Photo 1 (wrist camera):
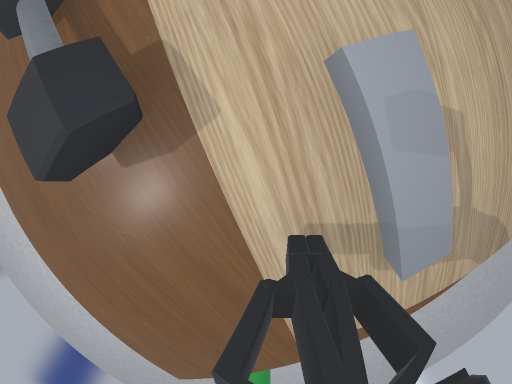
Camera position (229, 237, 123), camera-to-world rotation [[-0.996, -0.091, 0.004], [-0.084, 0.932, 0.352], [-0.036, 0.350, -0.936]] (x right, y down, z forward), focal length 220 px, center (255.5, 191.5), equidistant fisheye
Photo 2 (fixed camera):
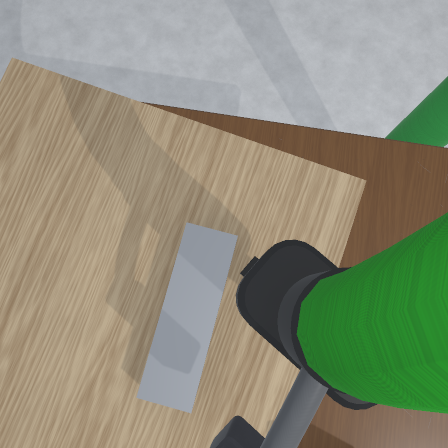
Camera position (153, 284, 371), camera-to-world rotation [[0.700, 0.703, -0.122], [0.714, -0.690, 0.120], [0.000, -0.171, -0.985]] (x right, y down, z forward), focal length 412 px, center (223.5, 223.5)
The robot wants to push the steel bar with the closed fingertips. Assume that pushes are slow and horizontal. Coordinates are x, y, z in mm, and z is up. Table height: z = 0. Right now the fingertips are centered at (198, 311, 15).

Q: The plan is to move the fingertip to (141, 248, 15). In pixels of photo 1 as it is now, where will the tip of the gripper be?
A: (411, 159)

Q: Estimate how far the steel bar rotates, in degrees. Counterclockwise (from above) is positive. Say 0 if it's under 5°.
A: 0
